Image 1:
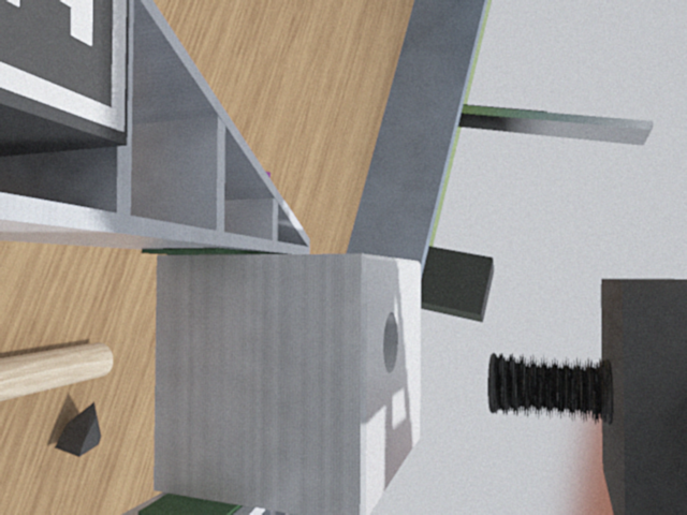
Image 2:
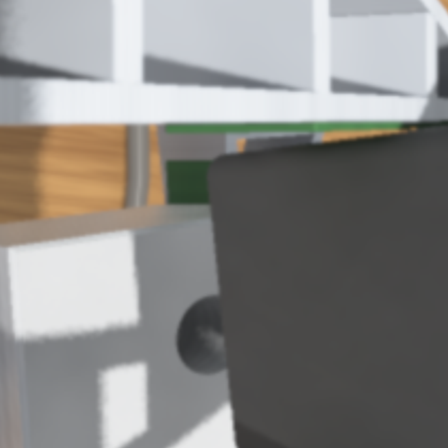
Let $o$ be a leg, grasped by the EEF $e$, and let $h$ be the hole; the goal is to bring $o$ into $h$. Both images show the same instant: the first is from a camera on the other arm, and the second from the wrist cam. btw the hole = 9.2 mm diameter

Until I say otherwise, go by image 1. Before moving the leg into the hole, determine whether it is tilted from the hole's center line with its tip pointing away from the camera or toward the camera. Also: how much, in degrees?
away, 3°
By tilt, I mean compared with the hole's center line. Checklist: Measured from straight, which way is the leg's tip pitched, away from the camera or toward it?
The tip is pitched 3° away from the camera.
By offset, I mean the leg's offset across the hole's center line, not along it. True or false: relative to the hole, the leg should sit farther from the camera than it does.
True
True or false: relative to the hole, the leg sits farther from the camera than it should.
False
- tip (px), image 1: (490, 382)
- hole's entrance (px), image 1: (391, 342)
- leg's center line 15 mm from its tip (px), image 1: (622, 392)
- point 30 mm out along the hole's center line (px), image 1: (610, 353)
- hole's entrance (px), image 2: (212, 334)
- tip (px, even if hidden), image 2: (259, 282)
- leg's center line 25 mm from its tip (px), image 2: (423, 282)
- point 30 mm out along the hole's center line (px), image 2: (385, 360)
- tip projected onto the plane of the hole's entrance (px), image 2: (180, 274)
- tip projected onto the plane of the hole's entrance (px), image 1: (377, 374)
